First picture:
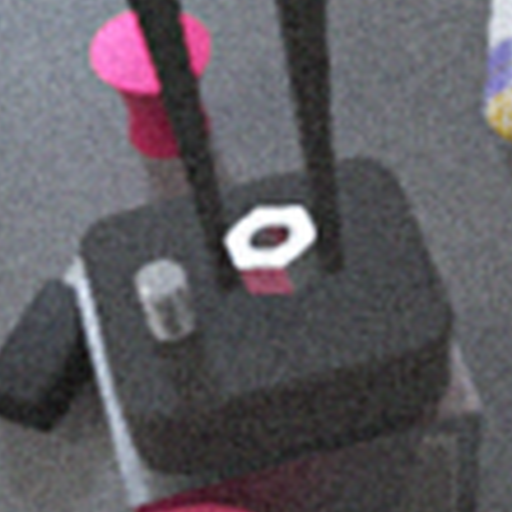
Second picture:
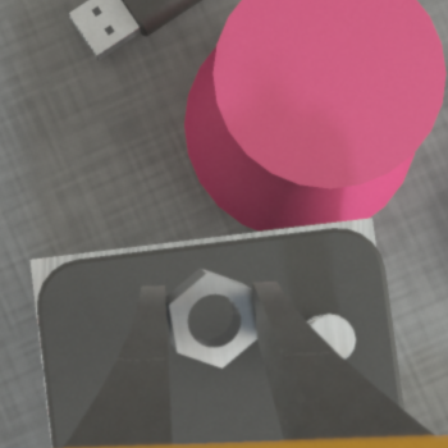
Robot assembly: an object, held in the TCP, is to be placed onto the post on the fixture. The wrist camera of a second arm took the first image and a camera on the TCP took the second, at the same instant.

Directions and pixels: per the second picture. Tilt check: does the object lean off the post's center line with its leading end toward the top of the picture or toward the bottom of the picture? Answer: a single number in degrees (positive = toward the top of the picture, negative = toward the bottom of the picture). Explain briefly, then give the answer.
Leading end at (206, 313)
10 mm back along its center line: (218, 324)
If it were straight, that would be at (208, 311)
The difference has a component of 12.8 px toward the bottom of the picture
At about 6.75 px/mm, that's 12.8 / 6.75 = 1.9 mm
Its tail end leans asin(1.9 / 10) = 11° that way, so its leading end points toward the top of the picture
=> 11

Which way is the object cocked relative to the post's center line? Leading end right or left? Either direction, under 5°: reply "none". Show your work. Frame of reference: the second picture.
Leading end at (206, 313)
10 mm back along its center line: (218, 324)
If it were straight, that would be at (208, 311)
The difference has a component of 9.7 px right
At about 6.75 px/mm, that's 9.7 / 6.75 = 1.4 mm
Its tail end leans asin(1.4 / 10) = 8° that way, so its leading end points left
=> Left

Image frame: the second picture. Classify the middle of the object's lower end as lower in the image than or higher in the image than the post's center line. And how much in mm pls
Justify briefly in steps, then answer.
Leading end at (206, 313), post at (331, 338)
Gap along the axis ≈ 2.9 mm
Pushed straight on, it lands at (206, 314)
Its miss has a component of 24.8 px toward the top of the picture
Scale that way ≈ 6.26 px/mm
Offset = 24.8 / 6.26 = 4.0 mm
=> Higher, 4.0 mm

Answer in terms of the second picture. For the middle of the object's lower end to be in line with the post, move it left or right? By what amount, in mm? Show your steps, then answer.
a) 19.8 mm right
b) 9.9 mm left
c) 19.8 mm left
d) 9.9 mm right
Leading end at (206, 313), post at (331, 338)
Gap along the axis ≈ 2.9 mm
Pushed straight on, it lands at (206, 314)
Its miss has a component of 124.4 px left
Scale that way ≈ 6.27 px/mm
Offset = 124.4 / 6.27 = 19.8 mm
=> a

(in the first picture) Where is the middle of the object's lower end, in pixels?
(280, 267)

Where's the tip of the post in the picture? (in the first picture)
(160, 278)

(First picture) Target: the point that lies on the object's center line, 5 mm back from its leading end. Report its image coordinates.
(272, 245)

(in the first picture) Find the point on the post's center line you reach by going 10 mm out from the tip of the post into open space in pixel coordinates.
(150, 239)

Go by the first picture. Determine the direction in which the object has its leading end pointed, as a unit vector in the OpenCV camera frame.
[0.16, 0.65, 0.74]

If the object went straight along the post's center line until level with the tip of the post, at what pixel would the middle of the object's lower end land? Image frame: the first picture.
(282, 278)
